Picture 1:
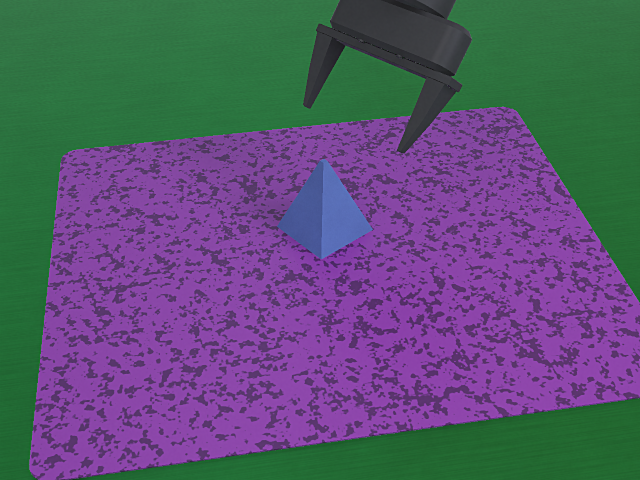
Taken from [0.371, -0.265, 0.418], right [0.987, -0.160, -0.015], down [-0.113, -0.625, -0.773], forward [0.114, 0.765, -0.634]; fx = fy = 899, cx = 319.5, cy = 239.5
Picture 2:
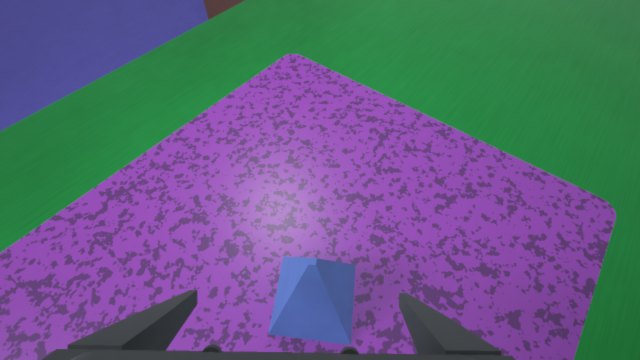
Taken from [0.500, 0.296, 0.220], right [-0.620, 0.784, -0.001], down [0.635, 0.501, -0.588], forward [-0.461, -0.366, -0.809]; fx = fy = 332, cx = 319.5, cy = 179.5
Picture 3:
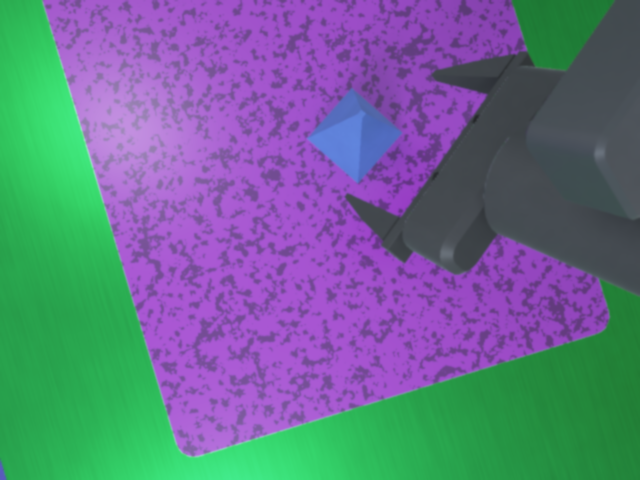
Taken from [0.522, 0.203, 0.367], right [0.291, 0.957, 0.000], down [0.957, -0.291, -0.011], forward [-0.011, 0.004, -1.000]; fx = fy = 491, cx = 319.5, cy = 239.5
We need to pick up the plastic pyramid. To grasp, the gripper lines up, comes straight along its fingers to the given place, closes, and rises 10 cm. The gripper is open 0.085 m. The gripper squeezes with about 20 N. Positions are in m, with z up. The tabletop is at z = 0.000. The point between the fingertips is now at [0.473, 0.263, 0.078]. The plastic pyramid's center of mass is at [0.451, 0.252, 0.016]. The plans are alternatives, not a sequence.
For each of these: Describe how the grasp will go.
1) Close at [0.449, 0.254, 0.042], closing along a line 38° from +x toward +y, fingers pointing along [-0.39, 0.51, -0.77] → It's held firmly, and lifts cleanly.
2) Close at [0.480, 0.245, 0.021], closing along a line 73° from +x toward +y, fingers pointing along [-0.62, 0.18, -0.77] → The fingers miss it, and close on air.
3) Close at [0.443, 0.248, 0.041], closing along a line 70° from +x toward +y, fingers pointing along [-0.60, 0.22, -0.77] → It slips out of the fingers as they lift.
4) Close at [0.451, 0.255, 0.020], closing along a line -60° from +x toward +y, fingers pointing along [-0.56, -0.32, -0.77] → It's held firmly, and lifts cleanly.
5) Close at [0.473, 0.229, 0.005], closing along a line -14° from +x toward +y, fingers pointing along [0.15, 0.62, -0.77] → A finger hits the plastic pyramid on the way in.
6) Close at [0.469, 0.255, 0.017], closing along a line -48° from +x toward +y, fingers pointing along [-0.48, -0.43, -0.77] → It slips out as the fingers close.
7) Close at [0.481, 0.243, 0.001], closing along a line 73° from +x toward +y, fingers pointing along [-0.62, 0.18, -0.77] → A finger hits the table on the way in.
